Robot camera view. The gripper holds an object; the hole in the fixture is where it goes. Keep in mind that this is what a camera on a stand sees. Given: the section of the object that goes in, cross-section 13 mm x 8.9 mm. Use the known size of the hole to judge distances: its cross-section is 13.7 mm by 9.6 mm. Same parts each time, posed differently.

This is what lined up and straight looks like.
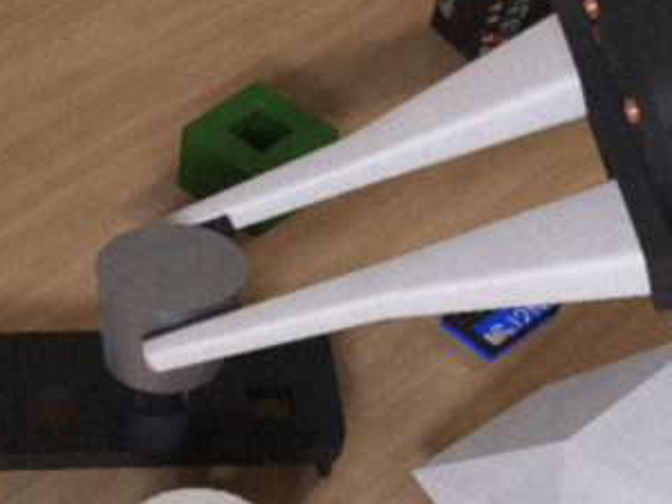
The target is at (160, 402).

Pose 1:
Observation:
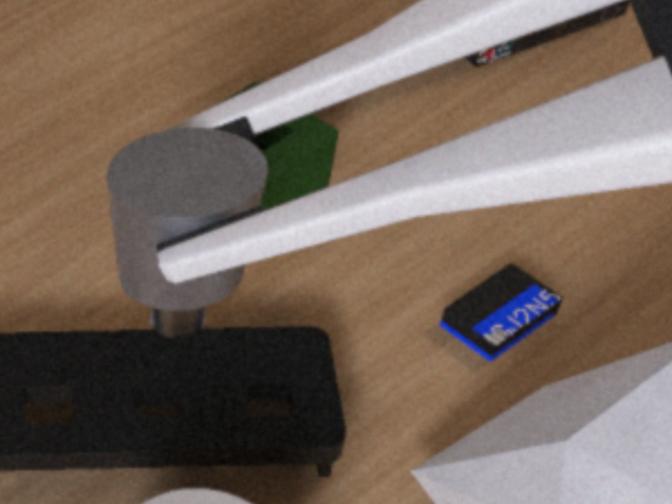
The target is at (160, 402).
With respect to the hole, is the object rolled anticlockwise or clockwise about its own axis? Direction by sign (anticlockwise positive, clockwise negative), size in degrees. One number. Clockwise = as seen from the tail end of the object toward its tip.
11
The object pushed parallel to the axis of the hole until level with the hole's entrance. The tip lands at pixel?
(171, 399)

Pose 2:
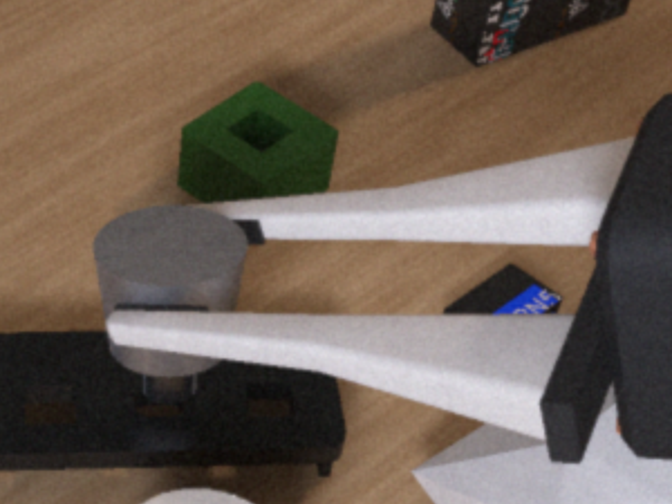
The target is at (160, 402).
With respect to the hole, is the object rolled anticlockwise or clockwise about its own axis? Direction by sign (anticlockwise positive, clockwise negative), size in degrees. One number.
-3
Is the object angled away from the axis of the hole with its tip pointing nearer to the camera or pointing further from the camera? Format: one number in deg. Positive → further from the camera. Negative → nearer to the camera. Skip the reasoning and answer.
-4
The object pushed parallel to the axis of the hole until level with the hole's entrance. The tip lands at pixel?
(167, 407)

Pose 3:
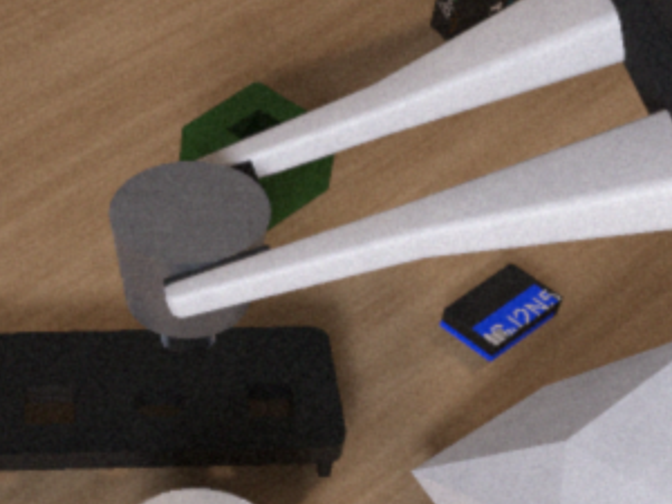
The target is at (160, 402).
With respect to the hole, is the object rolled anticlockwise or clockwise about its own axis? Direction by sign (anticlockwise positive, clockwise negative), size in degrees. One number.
-5
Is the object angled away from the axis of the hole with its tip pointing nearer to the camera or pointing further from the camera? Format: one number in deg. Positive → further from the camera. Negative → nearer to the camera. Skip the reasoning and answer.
8
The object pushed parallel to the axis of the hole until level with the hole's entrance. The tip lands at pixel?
(182, 395)

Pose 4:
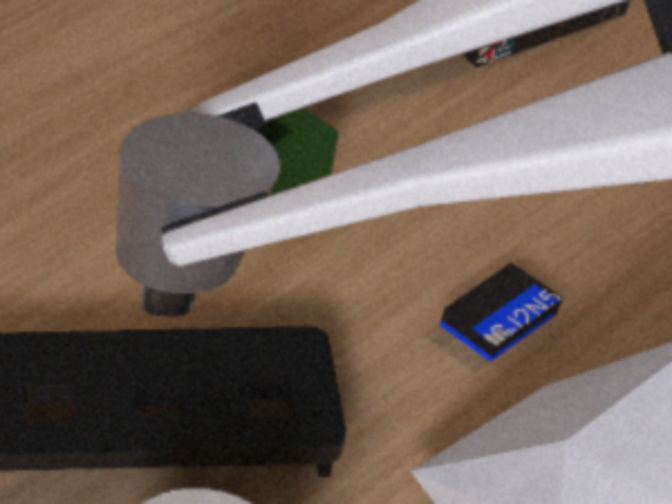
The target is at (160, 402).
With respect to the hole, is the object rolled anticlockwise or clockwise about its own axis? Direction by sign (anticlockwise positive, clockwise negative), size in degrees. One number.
2
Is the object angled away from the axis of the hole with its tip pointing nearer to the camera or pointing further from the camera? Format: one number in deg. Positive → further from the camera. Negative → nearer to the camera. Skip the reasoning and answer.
2
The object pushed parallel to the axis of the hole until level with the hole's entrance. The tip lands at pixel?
(159, 382)

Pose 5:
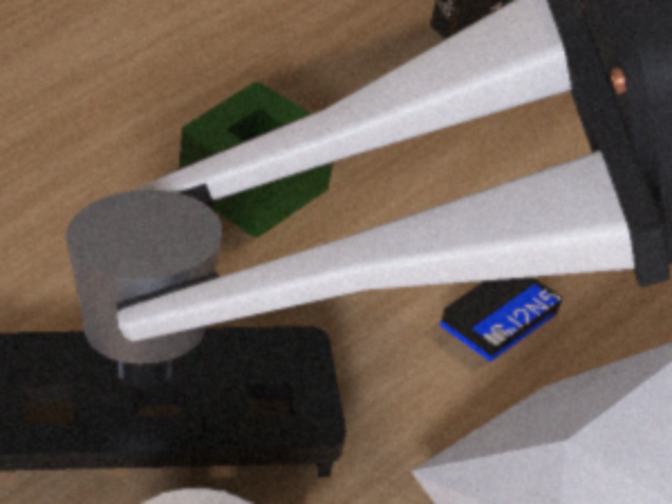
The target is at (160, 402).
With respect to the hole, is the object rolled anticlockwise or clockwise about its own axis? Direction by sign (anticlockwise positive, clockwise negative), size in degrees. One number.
0
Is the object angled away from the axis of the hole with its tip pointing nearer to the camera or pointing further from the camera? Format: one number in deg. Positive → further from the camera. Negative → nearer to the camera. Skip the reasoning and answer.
0
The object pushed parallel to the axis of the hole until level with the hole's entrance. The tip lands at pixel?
(143, 400)

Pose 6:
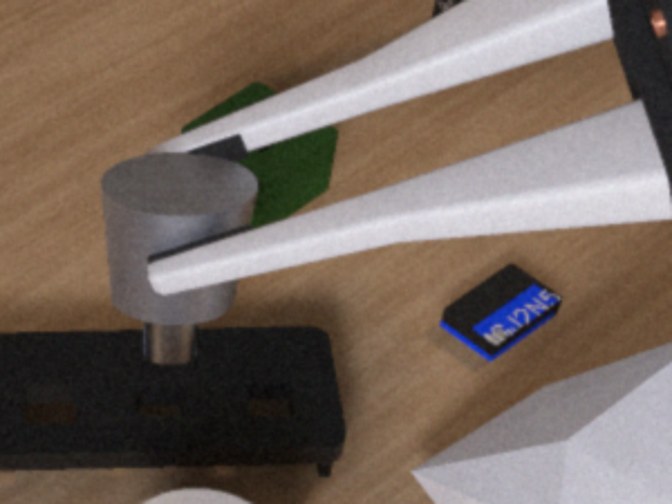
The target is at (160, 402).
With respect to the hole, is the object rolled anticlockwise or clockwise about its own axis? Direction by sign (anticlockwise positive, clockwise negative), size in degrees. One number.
-2
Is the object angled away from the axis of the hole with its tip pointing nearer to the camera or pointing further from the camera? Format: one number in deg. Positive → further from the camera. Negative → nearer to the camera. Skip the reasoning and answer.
-12
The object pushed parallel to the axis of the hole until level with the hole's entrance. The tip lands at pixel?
(165, 405)

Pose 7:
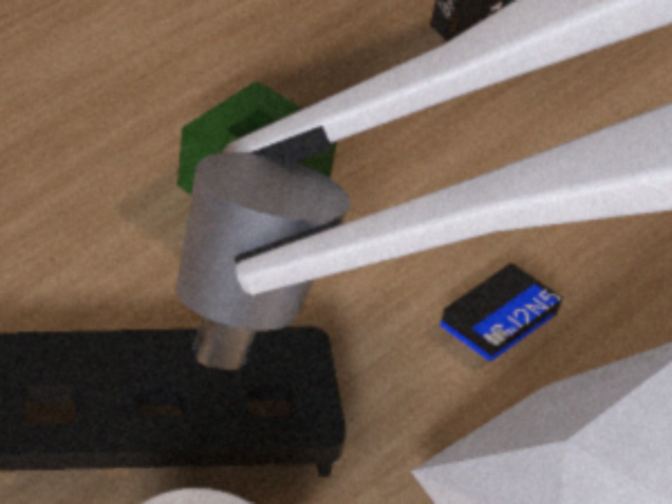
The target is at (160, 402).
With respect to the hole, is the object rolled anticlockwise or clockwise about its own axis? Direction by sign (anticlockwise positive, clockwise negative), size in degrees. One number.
-1
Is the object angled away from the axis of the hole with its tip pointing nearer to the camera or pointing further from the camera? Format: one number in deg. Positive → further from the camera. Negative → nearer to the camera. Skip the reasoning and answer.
-15
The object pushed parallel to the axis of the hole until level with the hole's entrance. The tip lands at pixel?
(210, 423)
